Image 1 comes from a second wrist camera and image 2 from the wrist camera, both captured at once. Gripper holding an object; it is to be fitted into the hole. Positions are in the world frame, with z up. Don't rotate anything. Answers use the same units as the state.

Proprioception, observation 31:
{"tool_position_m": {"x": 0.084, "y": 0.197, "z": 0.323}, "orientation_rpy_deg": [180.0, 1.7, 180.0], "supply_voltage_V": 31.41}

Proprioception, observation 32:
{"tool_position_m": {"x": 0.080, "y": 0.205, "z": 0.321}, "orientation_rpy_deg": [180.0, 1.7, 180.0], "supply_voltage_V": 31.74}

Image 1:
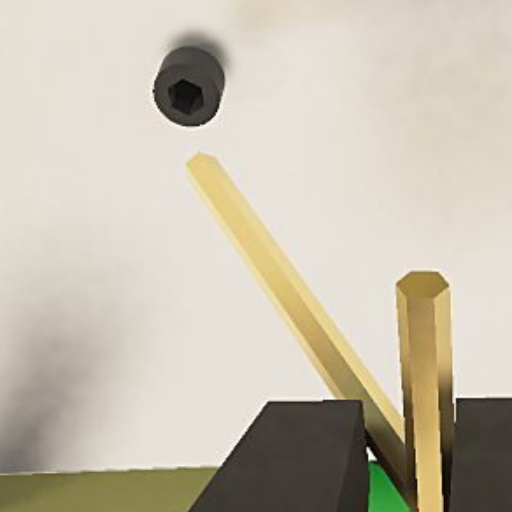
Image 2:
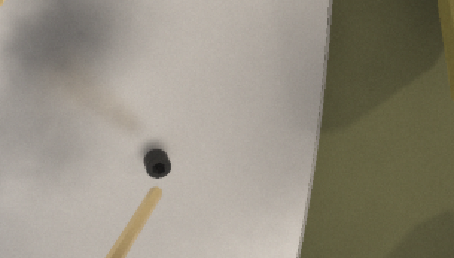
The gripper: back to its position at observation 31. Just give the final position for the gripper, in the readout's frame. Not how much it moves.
{"x": 0.084, "y": 0.197, "z": 0.323}

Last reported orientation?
[180.0, 1.7, 180.0]
